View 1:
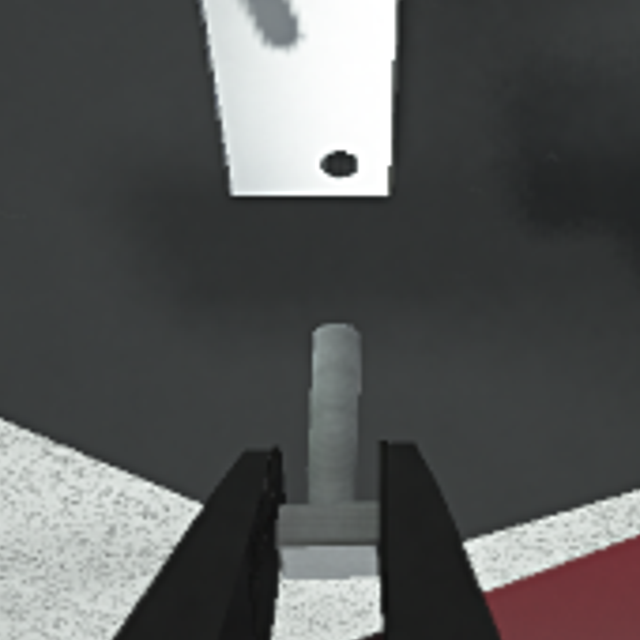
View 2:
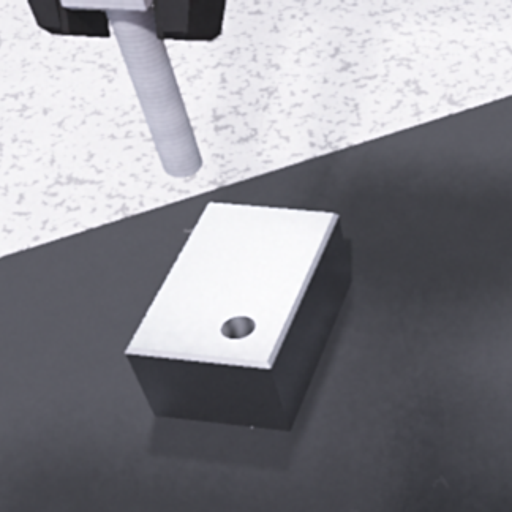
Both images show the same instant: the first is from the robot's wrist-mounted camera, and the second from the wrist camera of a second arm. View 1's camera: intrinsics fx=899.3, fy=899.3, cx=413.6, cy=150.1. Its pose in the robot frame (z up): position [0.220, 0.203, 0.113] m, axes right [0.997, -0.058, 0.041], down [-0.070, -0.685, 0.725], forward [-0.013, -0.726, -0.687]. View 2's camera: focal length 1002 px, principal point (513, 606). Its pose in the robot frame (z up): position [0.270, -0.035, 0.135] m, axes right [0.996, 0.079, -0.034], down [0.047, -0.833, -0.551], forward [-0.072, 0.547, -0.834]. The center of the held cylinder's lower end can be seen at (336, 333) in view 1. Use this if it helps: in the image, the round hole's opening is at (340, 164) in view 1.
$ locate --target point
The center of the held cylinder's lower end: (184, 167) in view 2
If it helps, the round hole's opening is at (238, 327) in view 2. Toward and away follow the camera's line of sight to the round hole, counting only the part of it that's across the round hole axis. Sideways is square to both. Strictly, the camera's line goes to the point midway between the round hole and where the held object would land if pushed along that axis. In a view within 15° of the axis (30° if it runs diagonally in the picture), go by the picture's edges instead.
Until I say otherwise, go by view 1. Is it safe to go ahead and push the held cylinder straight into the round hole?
Yes. It's lined up and straight, so guide it straight in.
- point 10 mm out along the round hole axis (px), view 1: (339, 213)
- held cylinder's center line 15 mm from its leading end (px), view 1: (333, 438)
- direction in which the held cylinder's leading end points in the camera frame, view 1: [-0.03, -0.73, 0.69]
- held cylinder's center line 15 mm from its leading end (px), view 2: (150, 68)
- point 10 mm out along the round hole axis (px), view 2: (222, 280)
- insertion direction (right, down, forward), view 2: [0.03, 0.55, 0.83]
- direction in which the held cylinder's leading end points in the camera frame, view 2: [0.04, 0.55, 0.83]
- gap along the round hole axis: 30.9 mm
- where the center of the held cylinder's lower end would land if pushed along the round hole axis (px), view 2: (238, 328)
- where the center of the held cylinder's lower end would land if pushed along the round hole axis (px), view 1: (340, 165)
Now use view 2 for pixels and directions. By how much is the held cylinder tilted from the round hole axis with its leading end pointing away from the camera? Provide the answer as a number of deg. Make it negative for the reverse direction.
0
